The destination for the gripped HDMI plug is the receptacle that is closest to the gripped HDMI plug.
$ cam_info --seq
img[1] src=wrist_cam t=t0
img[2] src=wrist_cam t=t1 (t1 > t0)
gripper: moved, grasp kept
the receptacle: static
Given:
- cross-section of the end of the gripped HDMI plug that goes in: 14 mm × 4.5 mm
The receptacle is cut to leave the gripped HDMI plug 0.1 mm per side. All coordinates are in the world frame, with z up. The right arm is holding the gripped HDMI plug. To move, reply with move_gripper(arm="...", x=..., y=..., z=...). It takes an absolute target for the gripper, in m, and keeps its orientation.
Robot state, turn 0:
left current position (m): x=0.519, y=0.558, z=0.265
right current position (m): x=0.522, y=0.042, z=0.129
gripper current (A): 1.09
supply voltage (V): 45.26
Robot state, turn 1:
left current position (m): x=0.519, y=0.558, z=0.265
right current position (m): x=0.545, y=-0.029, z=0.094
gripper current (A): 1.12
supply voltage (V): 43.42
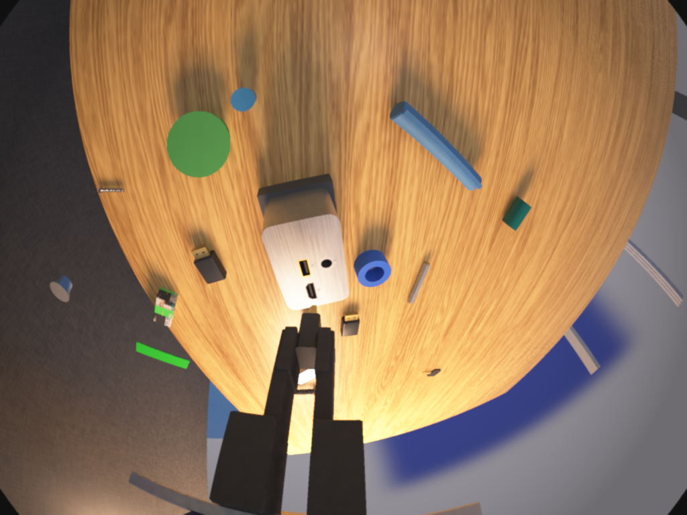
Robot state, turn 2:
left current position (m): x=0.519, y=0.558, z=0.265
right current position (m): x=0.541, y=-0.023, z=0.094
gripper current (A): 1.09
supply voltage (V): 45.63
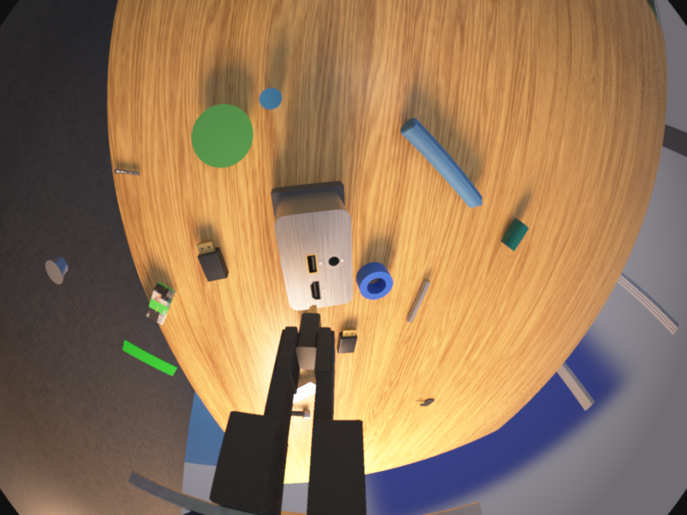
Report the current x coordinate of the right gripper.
0.541
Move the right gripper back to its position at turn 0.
move_gripper(arm="right", x=0.522, y=0.042, z=0.129)
